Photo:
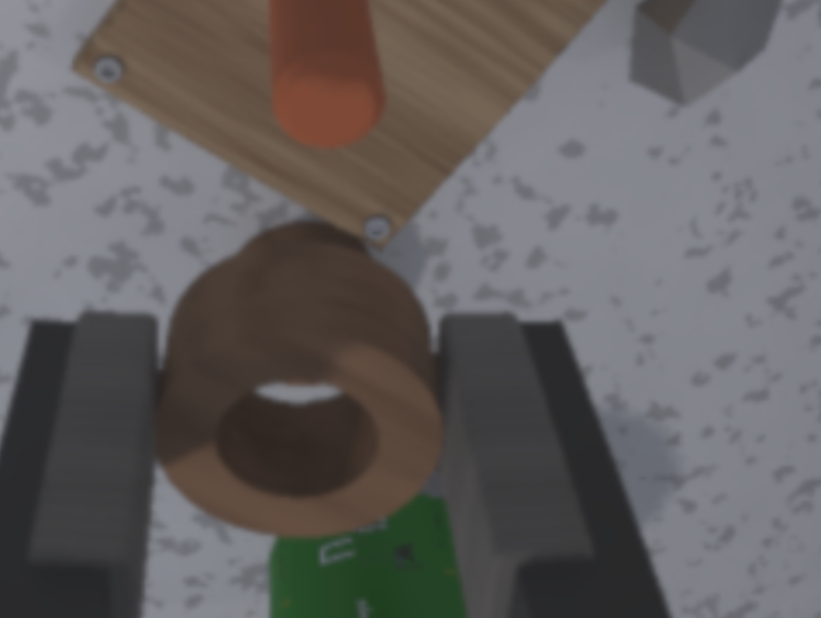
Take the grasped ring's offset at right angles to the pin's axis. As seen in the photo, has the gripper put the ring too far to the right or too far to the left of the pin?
It has put it too far to the left.
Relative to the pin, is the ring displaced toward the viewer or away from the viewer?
Away from the viewer
